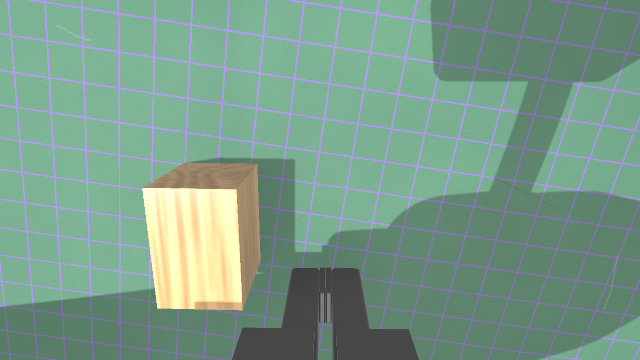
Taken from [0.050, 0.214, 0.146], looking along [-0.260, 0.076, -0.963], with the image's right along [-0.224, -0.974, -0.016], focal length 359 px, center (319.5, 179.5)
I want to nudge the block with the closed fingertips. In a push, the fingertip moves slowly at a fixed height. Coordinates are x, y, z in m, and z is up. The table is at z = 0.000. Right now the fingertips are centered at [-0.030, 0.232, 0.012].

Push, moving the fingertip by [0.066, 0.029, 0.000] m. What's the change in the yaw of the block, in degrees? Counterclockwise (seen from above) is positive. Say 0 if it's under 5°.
31

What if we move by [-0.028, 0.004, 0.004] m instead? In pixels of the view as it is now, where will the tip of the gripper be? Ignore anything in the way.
[330, 345]
